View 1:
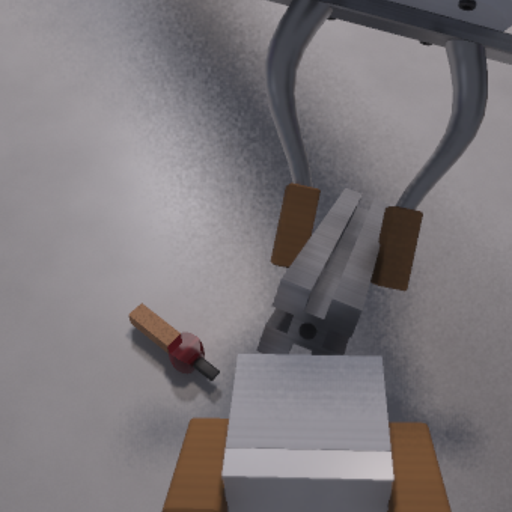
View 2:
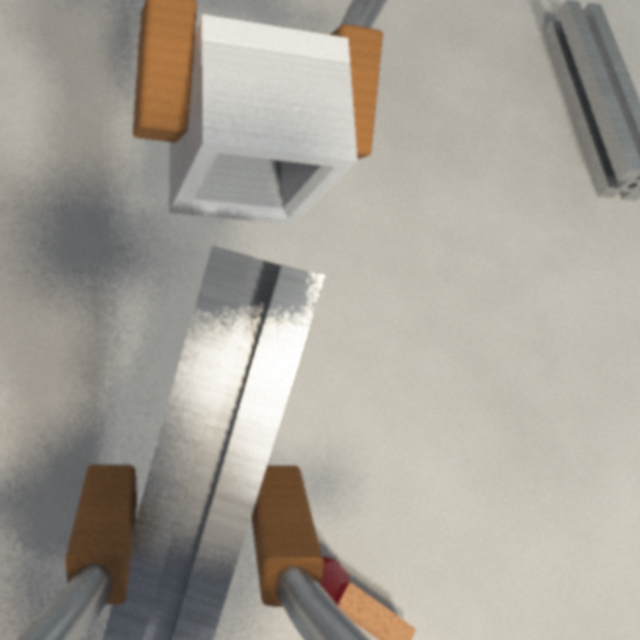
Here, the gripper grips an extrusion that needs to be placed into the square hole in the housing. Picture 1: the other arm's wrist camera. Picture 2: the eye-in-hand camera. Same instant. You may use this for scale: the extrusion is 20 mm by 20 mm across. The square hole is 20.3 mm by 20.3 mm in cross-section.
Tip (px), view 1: (307, 331)
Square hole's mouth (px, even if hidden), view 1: (309, 397)
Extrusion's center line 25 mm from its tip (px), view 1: (324, 294)
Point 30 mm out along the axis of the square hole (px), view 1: (310, 298)
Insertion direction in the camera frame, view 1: [-0.02, 0.66, -0.75]
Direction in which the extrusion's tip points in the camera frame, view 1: [-0.20, 0.29, -0.94]
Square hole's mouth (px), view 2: (254, 189)
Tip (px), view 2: (265, 261)
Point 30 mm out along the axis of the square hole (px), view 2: (259, 334)
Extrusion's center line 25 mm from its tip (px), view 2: (229, 385)
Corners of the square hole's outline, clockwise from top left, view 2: (220, 157), (324, 170), (283, 215), (193, 206)
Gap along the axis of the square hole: 16.4 mm
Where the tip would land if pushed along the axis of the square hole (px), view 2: (262, 182)
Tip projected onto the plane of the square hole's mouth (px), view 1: (306, 389)
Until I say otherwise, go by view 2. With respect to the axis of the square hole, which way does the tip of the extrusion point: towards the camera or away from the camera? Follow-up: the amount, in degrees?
20 deg towards
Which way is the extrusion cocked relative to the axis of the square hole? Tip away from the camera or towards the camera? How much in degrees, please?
20 deg towards
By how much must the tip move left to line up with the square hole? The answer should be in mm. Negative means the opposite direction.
1.6
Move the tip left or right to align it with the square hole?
Left
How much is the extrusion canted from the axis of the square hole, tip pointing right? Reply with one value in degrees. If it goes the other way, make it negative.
18
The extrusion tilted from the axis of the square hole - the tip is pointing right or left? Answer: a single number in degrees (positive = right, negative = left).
18
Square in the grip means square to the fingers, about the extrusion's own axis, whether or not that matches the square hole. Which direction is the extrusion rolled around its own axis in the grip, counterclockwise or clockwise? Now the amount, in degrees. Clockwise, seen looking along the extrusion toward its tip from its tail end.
5 deg counterclockwise
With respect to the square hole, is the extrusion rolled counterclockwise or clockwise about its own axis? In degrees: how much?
16 deg counterclockwise
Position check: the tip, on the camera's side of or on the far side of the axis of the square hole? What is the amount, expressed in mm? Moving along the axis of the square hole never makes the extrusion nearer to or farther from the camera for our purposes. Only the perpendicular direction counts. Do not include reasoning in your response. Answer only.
2.7 mm to the camera's side
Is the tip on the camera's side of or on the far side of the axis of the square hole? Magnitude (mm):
2.7 mm to the camera's side
